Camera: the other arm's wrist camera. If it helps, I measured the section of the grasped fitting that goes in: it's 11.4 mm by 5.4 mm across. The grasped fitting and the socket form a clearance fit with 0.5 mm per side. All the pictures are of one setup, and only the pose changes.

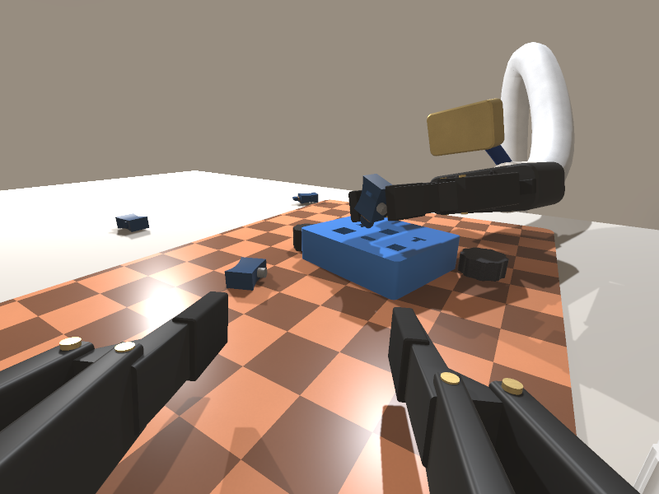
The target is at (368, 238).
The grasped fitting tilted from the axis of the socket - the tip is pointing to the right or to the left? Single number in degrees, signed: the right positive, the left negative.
-12
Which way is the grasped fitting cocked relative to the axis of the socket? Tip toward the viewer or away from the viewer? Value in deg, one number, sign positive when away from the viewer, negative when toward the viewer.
17
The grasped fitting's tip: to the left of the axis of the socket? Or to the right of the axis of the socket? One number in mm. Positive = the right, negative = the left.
-2.4
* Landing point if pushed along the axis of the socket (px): (365, 238)

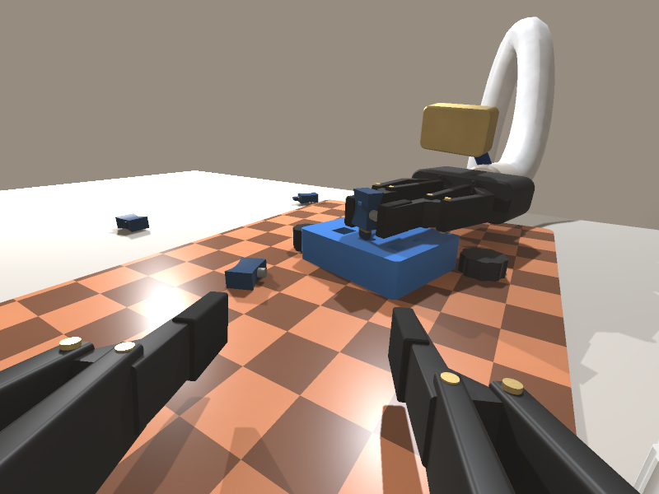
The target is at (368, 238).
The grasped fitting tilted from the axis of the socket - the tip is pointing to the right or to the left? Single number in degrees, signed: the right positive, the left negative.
-2
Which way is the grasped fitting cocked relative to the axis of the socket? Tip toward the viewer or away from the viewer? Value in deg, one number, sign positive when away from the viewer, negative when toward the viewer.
1
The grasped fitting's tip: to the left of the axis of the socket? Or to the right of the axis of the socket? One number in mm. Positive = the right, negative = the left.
-2.8
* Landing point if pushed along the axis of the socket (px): (364, 238)

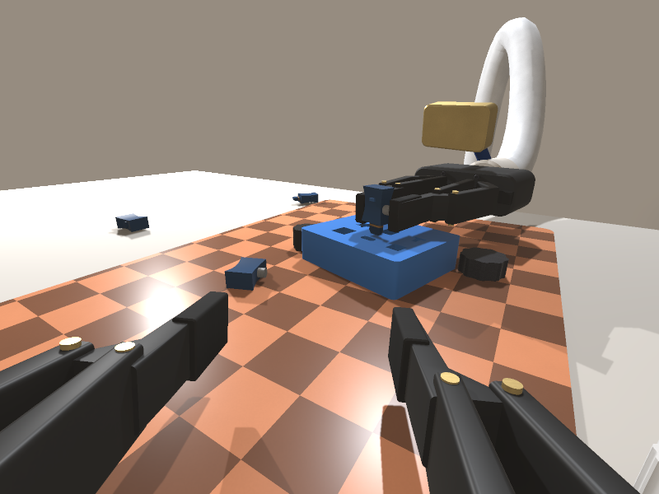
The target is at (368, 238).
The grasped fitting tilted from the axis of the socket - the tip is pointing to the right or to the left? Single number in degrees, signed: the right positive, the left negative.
0
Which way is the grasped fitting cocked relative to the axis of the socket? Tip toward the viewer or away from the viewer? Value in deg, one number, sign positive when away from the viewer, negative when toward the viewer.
0
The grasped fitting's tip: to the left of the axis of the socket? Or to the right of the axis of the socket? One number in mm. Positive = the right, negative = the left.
5.4
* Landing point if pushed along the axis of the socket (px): (375, 235)

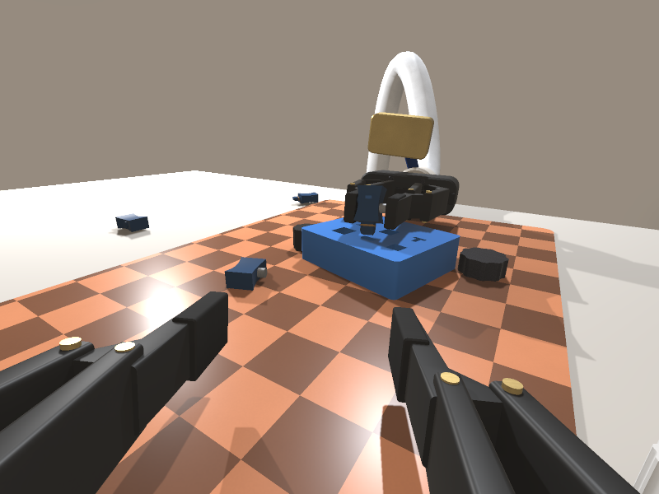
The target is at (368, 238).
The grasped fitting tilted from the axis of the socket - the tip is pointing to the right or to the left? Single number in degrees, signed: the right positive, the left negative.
-3
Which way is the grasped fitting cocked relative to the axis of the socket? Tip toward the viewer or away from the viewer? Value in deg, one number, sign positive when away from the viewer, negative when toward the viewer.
-21
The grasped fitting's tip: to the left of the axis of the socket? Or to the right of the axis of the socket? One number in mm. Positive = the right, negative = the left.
-1.0
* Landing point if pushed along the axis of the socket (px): (367, 237)

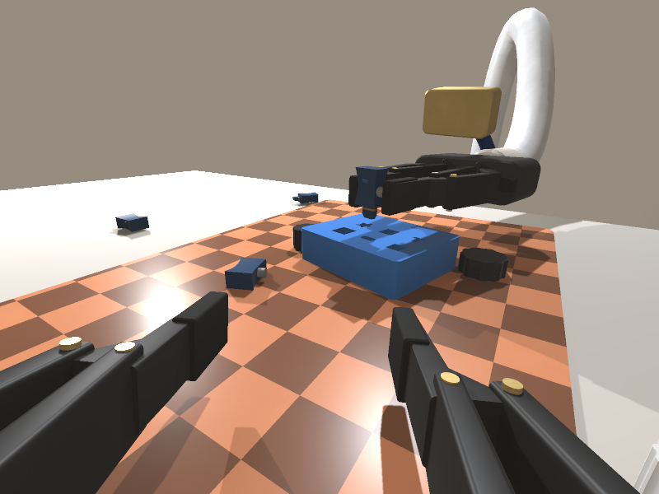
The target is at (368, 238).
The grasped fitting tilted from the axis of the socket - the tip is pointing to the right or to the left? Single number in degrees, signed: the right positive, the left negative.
0
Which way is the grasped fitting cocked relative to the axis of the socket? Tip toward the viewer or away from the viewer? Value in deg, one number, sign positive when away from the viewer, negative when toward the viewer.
0
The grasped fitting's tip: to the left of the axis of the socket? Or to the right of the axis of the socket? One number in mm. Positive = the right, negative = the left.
0.0
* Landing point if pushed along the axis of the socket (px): (368, 238)

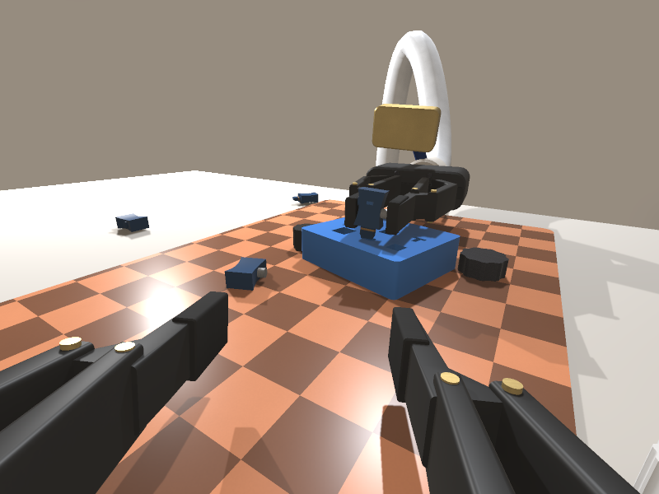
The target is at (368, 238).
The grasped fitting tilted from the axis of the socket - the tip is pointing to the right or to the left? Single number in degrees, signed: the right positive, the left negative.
-5
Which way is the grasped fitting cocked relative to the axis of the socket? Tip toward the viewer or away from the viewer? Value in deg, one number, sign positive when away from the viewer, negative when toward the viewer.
-1
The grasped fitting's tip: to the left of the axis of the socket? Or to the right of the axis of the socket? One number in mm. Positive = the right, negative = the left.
-1.1
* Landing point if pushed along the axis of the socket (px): (366, 238)

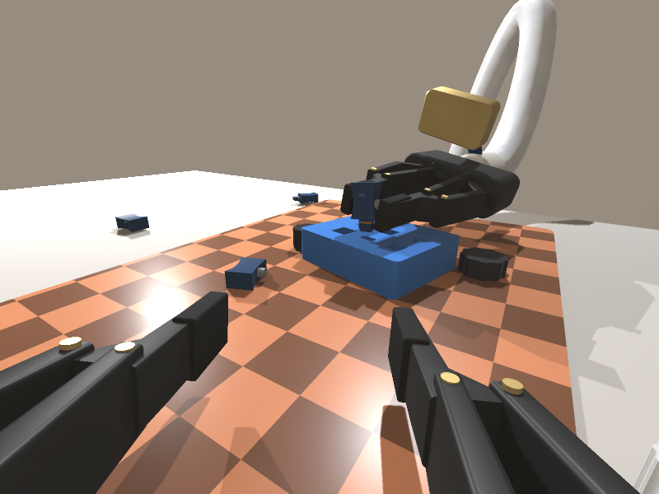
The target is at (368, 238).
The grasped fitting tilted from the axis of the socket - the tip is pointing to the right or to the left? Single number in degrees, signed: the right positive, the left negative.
3
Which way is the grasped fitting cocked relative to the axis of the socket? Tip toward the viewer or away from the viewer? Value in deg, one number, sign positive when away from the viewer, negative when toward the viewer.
-6
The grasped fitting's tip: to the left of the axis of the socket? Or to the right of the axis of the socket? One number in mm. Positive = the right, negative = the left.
-1.7
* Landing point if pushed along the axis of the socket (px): (365, 238)

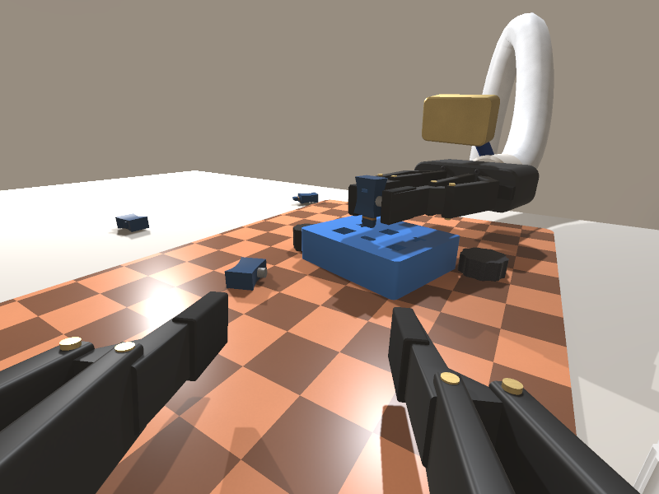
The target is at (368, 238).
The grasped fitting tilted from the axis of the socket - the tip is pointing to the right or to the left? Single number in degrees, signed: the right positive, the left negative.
0
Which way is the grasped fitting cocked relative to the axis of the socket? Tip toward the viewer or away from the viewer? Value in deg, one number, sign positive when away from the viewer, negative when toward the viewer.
0
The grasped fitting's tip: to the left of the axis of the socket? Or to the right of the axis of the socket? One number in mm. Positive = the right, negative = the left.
-0.2
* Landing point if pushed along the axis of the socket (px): (368, 238)
